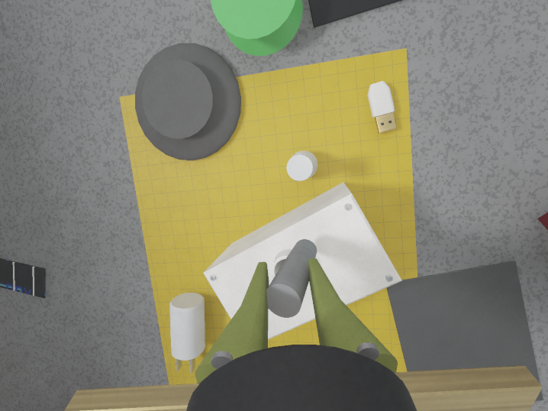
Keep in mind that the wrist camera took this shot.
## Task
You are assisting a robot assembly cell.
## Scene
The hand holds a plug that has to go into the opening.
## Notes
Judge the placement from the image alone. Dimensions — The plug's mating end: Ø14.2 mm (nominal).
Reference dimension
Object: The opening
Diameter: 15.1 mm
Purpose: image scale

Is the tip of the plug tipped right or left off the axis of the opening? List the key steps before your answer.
Tip at (305,249)
30 mm back along its center line: (291,280)
If it were straight, that would be at (301,274)
The difference has a component of 8.5 px left
At about 2.3 px/mm, that's 8.5 / 2.3 = 3.7 mm
Its tail end leans asin(3.7 / 30) = 7° that way, so its tip points right
Answer: right

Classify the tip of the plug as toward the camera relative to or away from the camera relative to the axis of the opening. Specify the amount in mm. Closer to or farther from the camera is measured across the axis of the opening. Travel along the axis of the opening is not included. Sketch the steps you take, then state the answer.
Tip at (305,249), opening at (287,271)
Gap along the axis ≈ 1.3 mm
Pushed straight in, it lands at (305,248)
Its miss has a component of 26.9 px toward the camera
Scale that way ≈ 1.69 px/mm
Offset = 26.9 / 1.69 = 15.9 mm
Answer: toward, 15.9 mm

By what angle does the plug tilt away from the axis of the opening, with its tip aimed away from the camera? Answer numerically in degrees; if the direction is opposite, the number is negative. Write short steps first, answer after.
If it were straight, the plug would be seen about 21° from end-on
It's seen about 29° from end-on
Its tail end leans 29 - 21 = 8° away from the camera, so its tip points toward the camera
Answer: -8

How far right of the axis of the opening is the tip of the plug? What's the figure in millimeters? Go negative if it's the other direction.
7.2
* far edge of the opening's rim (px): (284,283)
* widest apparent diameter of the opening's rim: 27 px
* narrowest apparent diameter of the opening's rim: 25 px
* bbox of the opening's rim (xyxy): [274, 259, 300, 284]
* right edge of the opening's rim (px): (300,275)
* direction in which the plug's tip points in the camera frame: [0.31, -0.24, 0.92]
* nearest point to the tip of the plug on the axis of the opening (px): (287,272)
